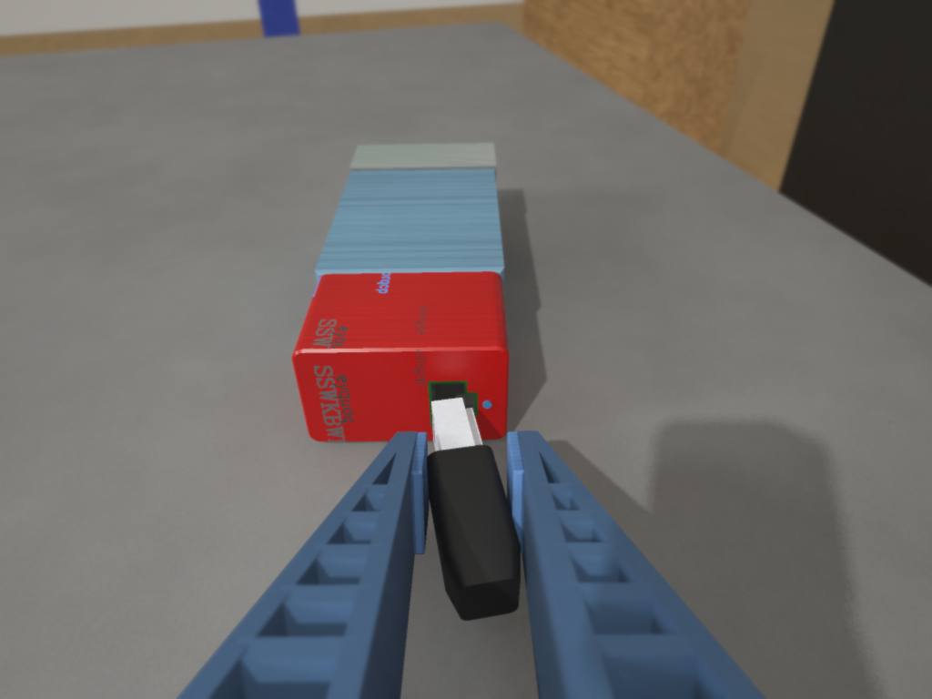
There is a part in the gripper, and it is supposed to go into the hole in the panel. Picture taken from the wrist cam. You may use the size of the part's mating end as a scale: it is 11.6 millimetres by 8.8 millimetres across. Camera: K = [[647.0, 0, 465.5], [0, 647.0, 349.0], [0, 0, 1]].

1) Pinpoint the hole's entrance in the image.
(448, 404)

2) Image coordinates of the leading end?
(447, 418)

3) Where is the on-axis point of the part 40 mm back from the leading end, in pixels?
(484, 579)

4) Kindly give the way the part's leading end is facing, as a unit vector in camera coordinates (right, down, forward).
[-0.18, -0.60, 0.78]

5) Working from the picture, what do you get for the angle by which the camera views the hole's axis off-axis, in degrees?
42°

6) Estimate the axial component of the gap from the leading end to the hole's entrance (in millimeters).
4.4 mm

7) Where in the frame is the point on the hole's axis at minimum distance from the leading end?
(448, 418)

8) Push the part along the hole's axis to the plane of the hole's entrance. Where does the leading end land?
(447, 405)

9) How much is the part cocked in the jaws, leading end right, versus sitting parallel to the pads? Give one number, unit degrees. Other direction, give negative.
-10

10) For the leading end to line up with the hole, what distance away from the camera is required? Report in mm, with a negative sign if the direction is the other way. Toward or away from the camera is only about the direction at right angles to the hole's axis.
-0.2

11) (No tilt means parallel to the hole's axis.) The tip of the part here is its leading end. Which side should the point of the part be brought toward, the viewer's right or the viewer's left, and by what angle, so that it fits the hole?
The viewer's right, 10°

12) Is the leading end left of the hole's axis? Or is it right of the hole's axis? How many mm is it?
Left, 0.2 mm

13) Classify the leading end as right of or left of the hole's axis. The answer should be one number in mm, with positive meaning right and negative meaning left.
-0.2
